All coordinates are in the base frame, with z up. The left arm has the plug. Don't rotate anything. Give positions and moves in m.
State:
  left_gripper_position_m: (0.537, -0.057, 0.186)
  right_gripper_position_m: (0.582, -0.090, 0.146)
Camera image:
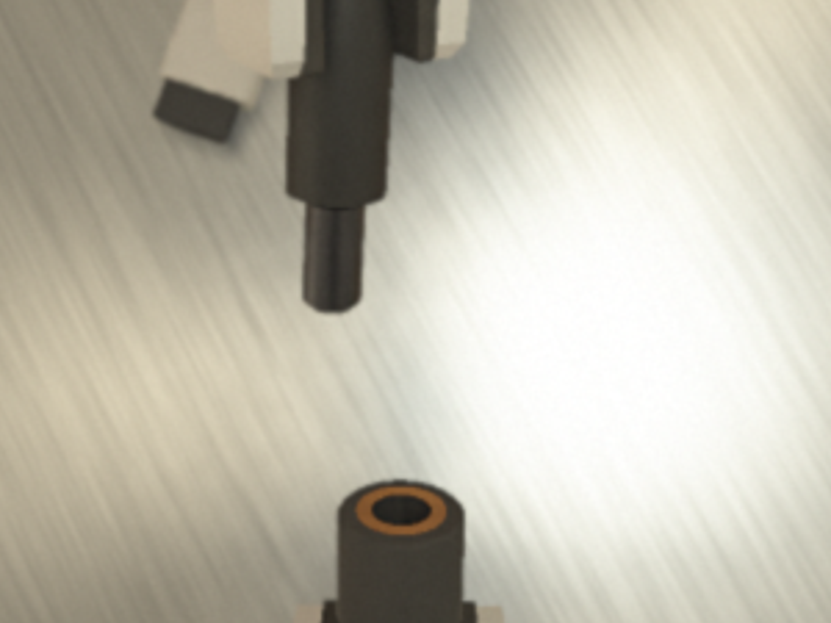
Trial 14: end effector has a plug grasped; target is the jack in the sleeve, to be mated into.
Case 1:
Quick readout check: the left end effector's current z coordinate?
0.186
